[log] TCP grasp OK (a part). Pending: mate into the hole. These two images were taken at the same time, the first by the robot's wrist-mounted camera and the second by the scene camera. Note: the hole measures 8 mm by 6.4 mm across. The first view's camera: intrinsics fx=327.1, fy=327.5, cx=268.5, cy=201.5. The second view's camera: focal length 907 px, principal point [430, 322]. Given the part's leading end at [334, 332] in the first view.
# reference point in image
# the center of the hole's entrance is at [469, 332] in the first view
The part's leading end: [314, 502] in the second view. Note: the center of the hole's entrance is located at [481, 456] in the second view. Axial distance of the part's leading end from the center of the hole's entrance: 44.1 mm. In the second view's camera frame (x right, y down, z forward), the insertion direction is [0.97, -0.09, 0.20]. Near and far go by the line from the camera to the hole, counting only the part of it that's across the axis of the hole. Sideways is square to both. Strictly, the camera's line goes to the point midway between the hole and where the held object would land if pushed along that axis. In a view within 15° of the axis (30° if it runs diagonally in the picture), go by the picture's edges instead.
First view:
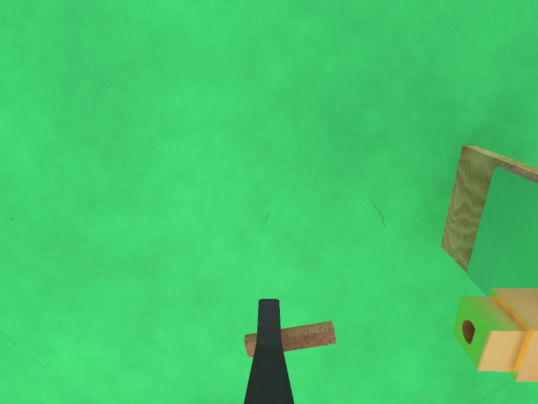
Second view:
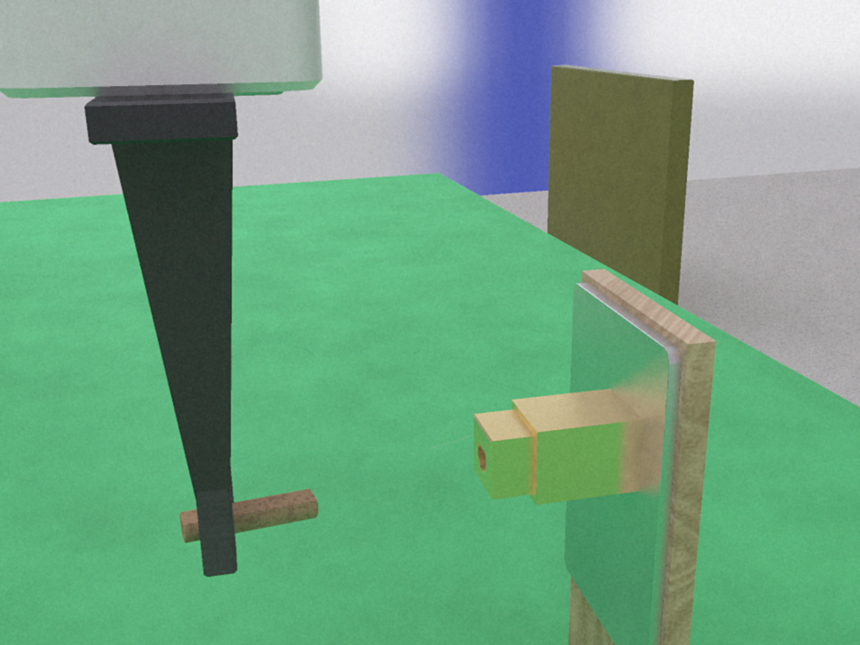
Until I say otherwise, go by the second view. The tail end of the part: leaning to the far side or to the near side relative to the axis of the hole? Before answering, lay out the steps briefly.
If it were straight, the part would be seen about 87° from end-on
It's seen about 77° from end-on
Its tail end leans 87 - 77 = 10° to the near side, so its leading end points to the far side
Answer: Near side

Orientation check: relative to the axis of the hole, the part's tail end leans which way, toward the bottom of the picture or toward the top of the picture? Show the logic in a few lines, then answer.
Leading end at [314, 502]
30 mm back along its center line: [189, 525]
If it were straight, that would be at [188, 518]
The difference has a component of 6.8 px toward the bottom of the picture
At about 4.31 px/mm, that's 6.8 / 4.31 = 1.6 mm
Its tail end leans asin(1.6 / 30) = 3° that way, so its leading end points toward the top of the picture
Answer: Down

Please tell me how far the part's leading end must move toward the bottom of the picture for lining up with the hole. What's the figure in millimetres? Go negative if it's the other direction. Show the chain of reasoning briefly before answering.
Leading end at [314, 502], hole at [481, 456]
Gap along the axis ≈ 44.1 mm
Pushed straight in, it lands at [486, 479]
Its miss has a component of 24.0 px toward the bottom of the picture
Scale that way ≈ 3.94 px/mm
Offset = 24.0 / 3.94 = 6.1 mm
Answer: -6.1

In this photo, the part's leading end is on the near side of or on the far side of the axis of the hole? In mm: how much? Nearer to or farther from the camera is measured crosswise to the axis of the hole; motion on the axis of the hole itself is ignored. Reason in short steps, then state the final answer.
The second view: leading end at [314, 502], hole at [481, 456]
The first view: leading end at [334, 332], hole at [469, 332]
Let g be the gap along the axis, d the offset away from the second view's camera, and s the offset downward in the second view
s ≈ 6.1 mm
In the second view it looks 42.3 mm out along the axis: 0.97 g + 0.24 d = 42.3
In the first view it looks 0.3 mm across the axis (down is positive): -0.97 d - 0.24 s = 0.3
Solving: g = 44.1 mm, d = -1.8 mm
Answer: 1.8 mm to the near side
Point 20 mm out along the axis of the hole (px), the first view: [409, 331]
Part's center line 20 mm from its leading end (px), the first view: [278, 340]
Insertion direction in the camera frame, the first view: [1.00, 0.00, -0.01]
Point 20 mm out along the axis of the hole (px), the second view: [406, 465]
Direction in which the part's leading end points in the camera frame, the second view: [0.92, -0.11, 0.37]
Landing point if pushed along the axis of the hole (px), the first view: [459, 332]
